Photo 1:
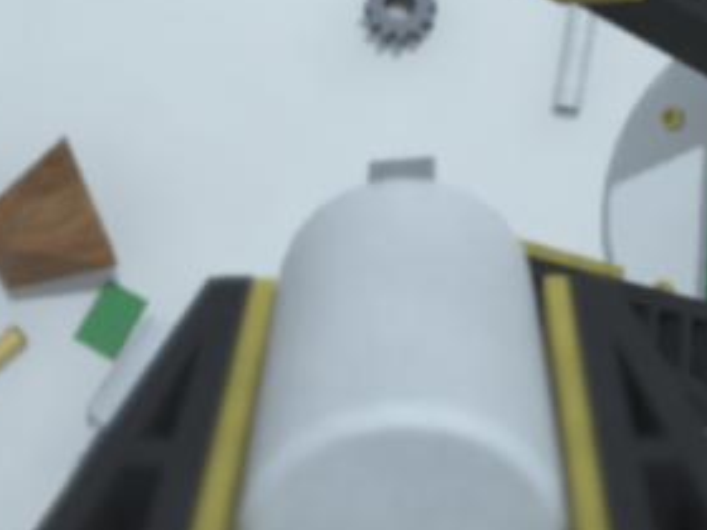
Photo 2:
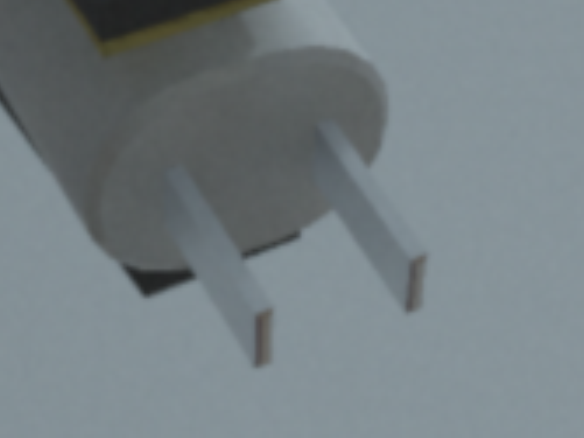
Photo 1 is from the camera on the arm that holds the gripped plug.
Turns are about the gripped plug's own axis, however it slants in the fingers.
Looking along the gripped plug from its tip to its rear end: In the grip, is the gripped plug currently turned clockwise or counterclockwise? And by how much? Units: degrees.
Clockwise, 4°
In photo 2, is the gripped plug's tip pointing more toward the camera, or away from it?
Toward
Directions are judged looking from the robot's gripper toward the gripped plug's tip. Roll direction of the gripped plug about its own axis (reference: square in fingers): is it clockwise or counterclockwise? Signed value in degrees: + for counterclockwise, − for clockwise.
4
